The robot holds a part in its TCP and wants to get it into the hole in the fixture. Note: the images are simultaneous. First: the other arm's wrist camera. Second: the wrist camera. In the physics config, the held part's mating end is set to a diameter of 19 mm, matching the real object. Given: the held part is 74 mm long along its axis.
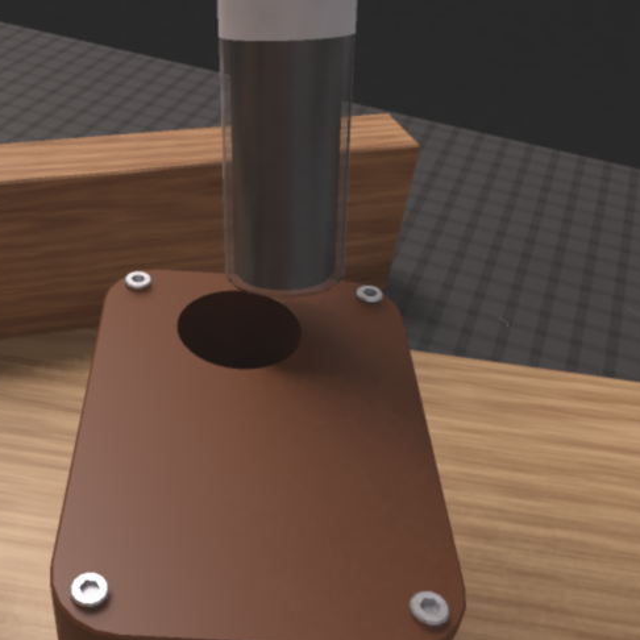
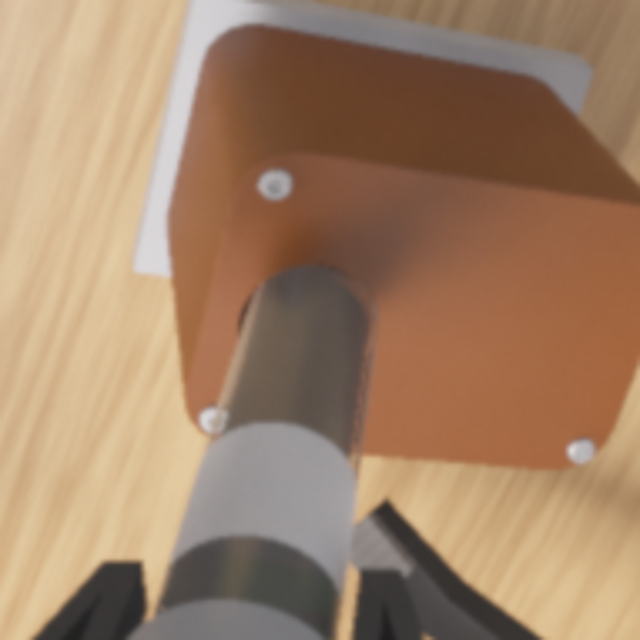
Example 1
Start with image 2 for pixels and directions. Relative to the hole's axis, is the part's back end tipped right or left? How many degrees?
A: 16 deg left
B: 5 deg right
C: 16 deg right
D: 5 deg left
A
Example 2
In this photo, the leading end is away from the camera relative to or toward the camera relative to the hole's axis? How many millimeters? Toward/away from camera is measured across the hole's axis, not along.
Toward, 7 mm
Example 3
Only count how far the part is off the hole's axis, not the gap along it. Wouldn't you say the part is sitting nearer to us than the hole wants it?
Yes
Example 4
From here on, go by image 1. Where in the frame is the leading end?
(284,278)
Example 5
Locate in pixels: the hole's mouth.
(239,327)
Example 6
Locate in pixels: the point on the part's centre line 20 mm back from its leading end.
(285,152)
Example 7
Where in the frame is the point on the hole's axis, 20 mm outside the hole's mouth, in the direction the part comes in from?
(249,224)
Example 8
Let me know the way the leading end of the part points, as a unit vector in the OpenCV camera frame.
[0.03, 0.88, 0.47]
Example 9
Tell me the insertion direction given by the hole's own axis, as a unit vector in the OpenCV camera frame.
[-0.05, 0.72, 0.69]
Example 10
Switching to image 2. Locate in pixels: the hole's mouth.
(306,324)
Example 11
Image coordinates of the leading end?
(314,318)
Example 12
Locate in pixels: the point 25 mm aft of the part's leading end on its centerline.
(290,427)
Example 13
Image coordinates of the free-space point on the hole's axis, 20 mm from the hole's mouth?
(328,400)
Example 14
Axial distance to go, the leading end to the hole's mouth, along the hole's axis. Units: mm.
9 mm
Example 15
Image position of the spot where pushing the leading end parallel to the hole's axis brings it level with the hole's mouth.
(305,286)
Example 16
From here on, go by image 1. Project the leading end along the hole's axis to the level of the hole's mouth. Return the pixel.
(278,323)
